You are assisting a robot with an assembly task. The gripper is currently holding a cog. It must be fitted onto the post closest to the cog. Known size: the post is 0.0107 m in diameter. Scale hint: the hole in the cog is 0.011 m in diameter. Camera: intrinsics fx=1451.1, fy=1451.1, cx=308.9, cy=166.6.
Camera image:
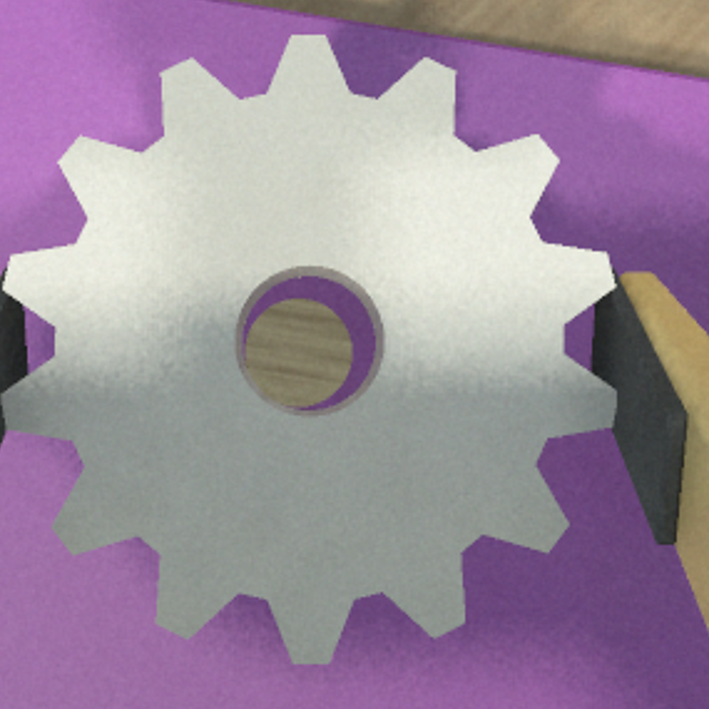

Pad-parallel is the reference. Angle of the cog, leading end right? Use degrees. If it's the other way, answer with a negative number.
0
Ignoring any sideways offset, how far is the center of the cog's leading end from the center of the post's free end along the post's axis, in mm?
Can't tell exactly when looking along the axis: about 18 to 34 mm. A look from the side would settle it.
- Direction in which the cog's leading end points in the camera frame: [0.00, 0.13, 0.99]
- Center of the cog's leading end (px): (308, 342)
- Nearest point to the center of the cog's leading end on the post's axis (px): (296, 363)
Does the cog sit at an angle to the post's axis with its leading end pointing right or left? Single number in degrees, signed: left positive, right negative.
0
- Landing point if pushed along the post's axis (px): (308, 335)
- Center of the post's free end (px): (298, 352)
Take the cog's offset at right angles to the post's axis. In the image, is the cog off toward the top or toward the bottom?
Top
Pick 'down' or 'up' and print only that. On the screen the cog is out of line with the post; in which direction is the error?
up
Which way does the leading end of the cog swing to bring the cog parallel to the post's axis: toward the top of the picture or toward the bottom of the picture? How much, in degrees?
2 deg up
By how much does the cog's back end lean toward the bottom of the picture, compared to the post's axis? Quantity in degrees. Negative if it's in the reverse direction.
-2
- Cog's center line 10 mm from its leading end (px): (309, 341)
